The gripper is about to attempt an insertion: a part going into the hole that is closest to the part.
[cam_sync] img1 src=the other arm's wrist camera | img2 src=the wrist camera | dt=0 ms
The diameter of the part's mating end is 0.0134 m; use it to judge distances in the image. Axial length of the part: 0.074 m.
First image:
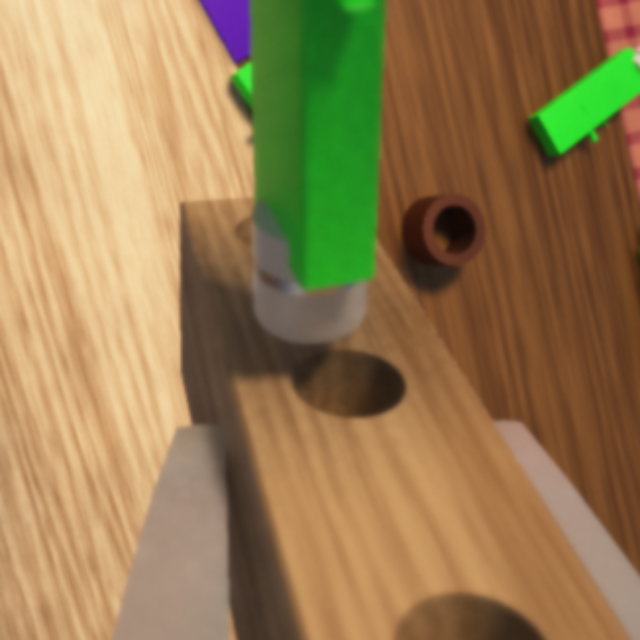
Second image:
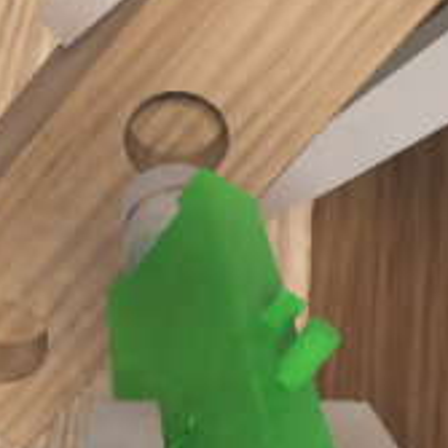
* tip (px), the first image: (310, 311)
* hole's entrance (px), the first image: (348, 382)
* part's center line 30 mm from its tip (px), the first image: (311, 78)
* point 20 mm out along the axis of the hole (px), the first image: (360, 232)
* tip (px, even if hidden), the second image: (173, 209)
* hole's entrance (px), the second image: (176, 139)
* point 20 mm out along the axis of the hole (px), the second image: (177, 210)
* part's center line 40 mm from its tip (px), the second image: (206, 390)
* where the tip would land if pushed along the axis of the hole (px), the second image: (172, 185)
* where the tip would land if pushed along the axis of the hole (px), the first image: (307, 358)
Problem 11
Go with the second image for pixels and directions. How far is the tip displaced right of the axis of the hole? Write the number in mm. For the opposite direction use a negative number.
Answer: -0.5
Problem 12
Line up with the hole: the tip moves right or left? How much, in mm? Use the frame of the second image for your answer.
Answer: right, 0.5 mm
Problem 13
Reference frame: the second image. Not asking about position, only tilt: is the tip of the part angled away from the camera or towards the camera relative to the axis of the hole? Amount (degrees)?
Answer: away, 0.1°
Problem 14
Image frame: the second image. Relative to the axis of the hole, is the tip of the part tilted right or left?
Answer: left
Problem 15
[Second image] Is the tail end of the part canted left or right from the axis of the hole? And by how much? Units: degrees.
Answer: right, 4.4°
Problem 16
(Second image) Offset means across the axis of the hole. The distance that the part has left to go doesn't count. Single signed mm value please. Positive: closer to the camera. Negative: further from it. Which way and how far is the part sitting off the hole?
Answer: -6.6
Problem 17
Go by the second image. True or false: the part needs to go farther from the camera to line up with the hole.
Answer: False
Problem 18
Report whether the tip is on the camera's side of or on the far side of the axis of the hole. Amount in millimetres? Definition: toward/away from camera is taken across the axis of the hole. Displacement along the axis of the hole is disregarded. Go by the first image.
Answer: far side, 4.1 mm
